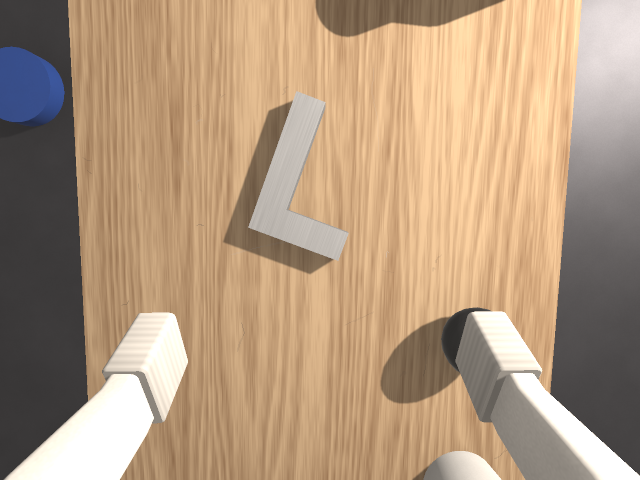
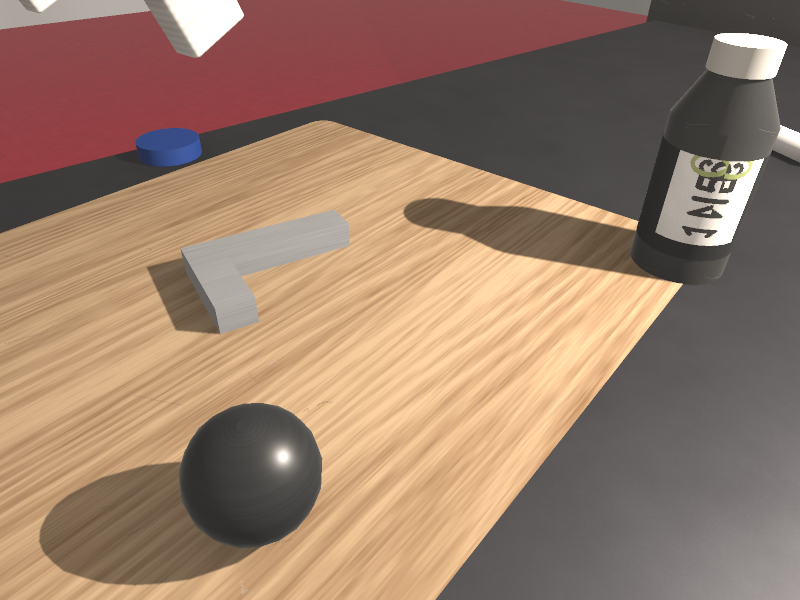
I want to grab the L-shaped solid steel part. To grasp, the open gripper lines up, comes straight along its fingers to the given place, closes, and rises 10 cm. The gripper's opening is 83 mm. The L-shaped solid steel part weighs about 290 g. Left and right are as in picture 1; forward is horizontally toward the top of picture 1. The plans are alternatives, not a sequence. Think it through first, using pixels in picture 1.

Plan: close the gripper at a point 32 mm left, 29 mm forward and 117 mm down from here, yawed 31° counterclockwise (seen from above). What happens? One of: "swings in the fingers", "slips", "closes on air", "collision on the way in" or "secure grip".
Open fingertips: [212, 256] and [326, 187]
Their height above the table: 21 mm
Way in: clear.
Between the pads: nothing. They close 2 mm short of it.
Answer: closes on air

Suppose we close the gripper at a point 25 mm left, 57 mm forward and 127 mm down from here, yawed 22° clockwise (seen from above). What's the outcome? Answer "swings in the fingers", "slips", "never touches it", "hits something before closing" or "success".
Open fingertips: [221, 152] and [342, 202]
Their height above the table: 10 mm
Way in: clear.
The fingers overlap it by 10 mm from their tips.
Width at the pads: 19 mm
Once gripped, the pads press on it head-on.
Weight: about 290 g
Center of mass: [295, 189]
The pads can hold that.
Answer: success

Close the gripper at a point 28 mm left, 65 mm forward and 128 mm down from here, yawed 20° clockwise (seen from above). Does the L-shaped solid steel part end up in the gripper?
Open fingertips: [216, 142] and [338, 187]
Their height above the table: 9 mm
Way in: clear.
The fingers overlap it by 10 mm from their tips.
Width at the pads: 19 mm
Once gripped, the pads press on it head-on.
Weight: about 290 g
Center of mass: [295, 189]
The pads can hold that.
Answer: Yes

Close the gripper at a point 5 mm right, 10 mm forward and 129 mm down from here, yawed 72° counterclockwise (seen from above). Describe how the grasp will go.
Open fingertips: [309, 309] and [348, 189]
Their height above the table: 8 mm
Way in: clear.
The fingers overlap it by 9 mm from their tips.
Width at the pads: 19 mm
Once gripped, the pads press on it head-on.
Weight: about 290 g
Center of mass: [295, 189]
The pads can hold that.
Answer: It's held firmly, and lifts cleanly.

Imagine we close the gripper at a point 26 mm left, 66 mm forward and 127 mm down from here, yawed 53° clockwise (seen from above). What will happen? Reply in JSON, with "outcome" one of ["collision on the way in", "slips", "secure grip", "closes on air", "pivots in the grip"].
Open fingertips: [239, 109] and [319, 215]
Their height above the table: 10 mm
Way in: a finger hits the L-shaped solid steel part at [304, 230].
Answer: {"outcome": "collision on the way in"}

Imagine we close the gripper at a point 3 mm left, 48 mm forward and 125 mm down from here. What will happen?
Open fingertips: [250, 192] and [381, 192]
Their height above the table: 12 mm
Way in: clear.
The fingers overlap it by 8 mm from their tips.
Width at the pads: 20 mm
Once gripped, the pads press on it about 10° from head-on.
Weight: about 290 g
Center of mass: [295, 189]
The pads can hold that.
Answer: It's held firmly, and lifts cleanly.

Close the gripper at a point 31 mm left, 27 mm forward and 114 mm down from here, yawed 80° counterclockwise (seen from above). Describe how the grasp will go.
Open fingertips: [261, 291] and [281, 157]
Their height above the table: 23 mm
Way in: clear.
Between the pads: nothing. They close 4 mm short of it.
Answer: The fingers miss it, and close on air.

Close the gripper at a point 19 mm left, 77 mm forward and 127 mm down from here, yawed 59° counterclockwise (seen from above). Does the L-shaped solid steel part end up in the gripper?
Open fingertips: [258, 202] and [325, 86]
Their height above the table: 10 mm
Way in: a finger hits the L-shaped solid steel part at [274, 215].
Answer: No
